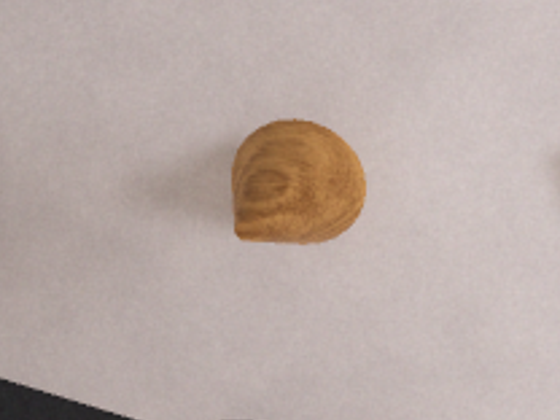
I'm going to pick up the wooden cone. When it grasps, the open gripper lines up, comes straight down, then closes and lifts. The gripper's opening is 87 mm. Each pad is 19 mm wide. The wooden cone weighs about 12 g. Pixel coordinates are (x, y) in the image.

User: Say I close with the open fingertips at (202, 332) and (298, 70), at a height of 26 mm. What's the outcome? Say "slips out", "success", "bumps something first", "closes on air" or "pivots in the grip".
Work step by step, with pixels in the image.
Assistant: Way in: clear.
The fingers overlap it by 13 mm from their tips.
Width at the pads: 16 mm
Once gripped, the pads press on it about 25° from head-on.
Weight: about 12 g
Center of mass: (285, 195), 2 mm horizontally from the middle of where it's gripped
The pads can hold that.
Answer: success
